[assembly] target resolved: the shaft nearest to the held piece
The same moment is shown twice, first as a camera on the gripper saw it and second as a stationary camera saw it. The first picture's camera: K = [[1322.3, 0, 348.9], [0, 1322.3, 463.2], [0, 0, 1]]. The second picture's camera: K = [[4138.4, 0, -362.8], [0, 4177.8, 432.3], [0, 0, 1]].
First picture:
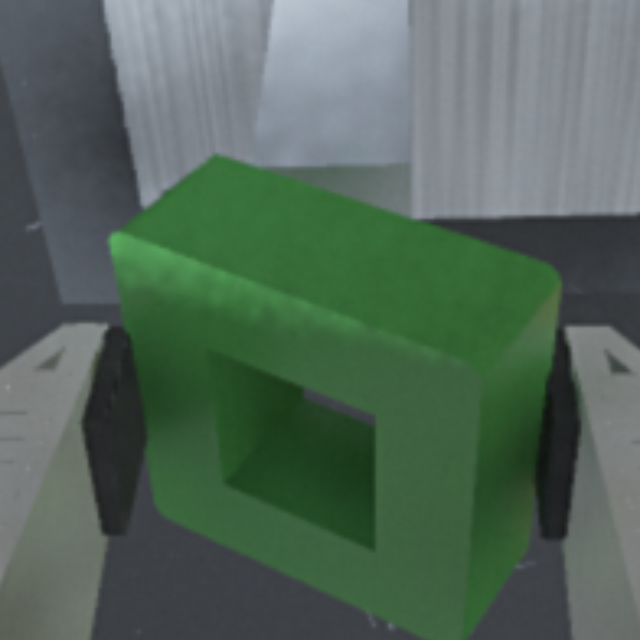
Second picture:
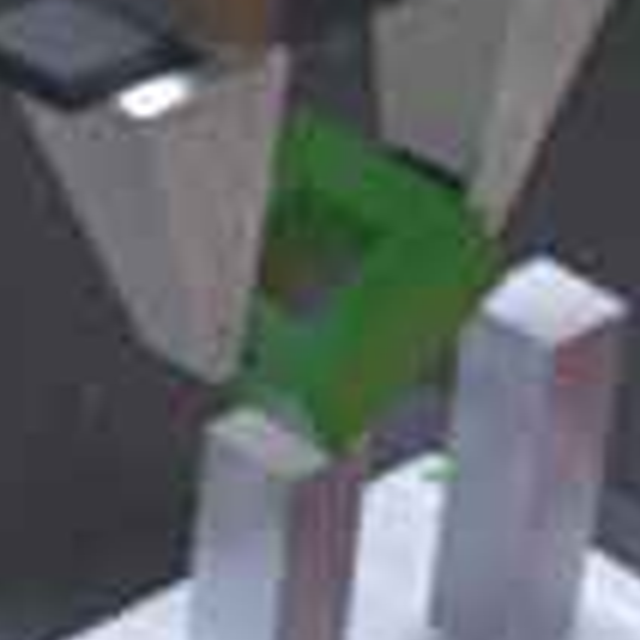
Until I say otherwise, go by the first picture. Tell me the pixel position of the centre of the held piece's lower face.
(375, 361)
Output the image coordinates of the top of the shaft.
(334, 231)
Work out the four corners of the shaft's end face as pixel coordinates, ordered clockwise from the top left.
(250, 167), (410, 163), (412, 291), (265, 294)
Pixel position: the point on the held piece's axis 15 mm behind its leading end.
(293, 451)
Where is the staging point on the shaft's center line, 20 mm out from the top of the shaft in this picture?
(327, 349)
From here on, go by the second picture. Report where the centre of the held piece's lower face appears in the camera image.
(331, 311)
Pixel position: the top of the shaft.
(288, 433)
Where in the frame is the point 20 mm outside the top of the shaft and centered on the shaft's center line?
(300, 317)
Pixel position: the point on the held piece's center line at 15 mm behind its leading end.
(301, 250)
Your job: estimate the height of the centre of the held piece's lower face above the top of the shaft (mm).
20.0 mm
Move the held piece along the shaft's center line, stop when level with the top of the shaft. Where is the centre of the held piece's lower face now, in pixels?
(319, 427)
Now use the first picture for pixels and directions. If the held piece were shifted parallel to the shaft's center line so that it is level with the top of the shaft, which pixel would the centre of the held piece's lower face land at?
(377, 243)
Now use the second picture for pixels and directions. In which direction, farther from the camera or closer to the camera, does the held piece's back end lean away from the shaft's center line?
closer
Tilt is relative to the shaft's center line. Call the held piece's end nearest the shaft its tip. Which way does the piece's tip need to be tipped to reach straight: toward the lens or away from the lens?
Toward the lens, by 23°.
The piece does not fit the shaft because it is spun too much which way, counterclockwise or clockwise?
clockwise
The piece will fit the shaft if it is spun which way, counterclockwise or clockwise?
counterclockwise
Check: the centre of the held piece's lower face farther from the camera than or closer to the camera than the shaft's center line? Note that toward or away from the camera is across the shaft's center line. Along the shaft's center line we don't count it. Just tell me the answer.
farther
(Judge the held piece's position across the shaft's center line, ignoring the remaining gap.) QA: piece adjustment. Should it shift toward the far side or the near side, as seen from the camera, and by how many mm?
Near side, 2.4 mm
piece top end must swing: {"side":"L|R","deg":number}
{"side":"R","deg":20}
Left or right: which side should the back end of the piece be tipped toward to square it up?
Right
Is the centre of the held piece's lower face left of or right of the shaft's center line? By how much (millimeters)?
right, 4.3 mm
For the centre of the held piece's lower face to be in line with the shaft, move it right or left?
left
